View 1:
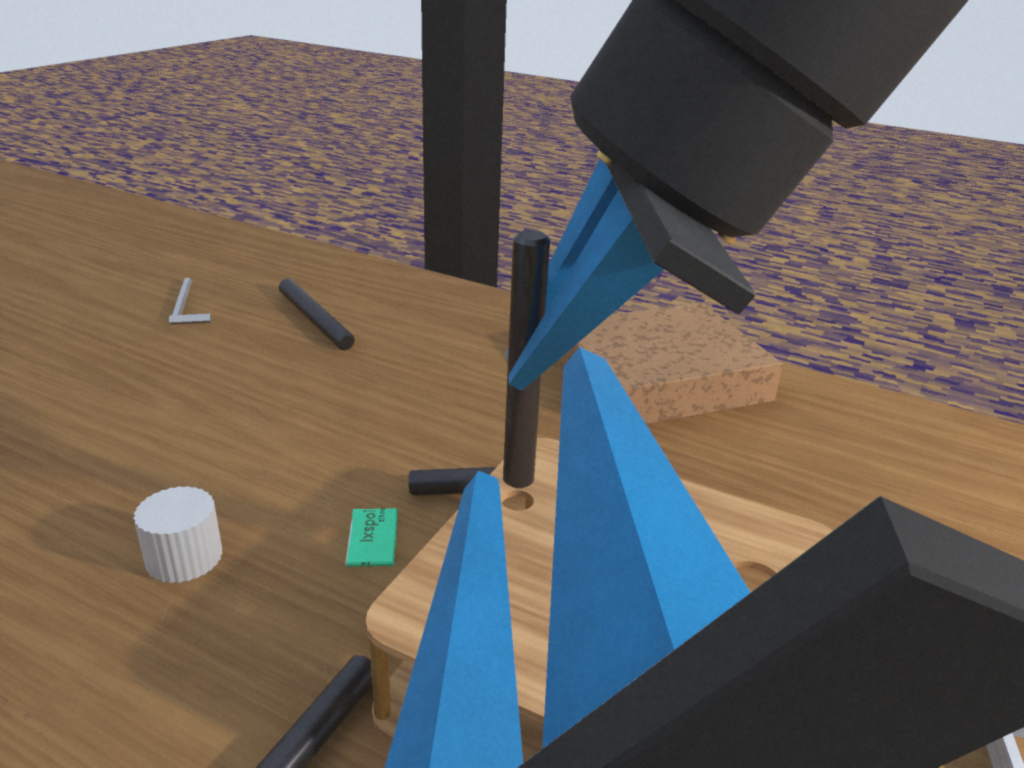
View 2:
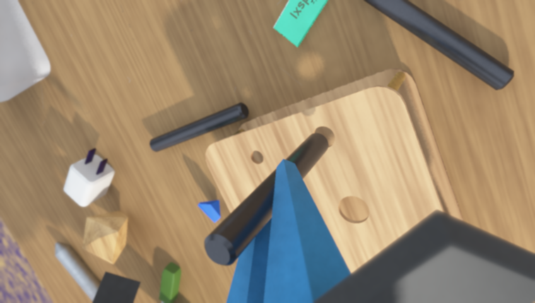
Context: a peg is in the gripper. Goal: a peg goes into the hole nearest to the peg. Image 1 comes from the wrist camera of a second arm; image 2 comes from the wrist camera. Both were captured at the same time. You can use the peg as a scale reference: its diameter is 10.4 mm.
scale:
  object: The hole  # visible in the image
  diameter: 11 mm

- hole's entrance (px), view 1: (517, 500)
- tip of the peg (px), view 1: (518, 481)
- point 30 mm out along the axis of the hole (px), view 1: (521, 424)
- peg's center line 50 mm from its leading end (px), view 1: (525, 346)
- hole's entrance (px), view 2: (323, 137)
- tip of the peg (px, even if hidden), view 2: (318, 142)
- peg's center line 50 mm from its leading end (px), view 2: (271, 193)
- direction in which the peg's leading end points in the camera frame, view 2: [0.43, -0.38, 0.82]
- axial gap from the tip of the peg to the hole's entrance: 0.0078 m
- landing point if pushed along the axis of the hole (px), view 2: (323, 137)
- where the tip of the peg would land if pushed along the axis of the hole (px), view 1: (517, 499)
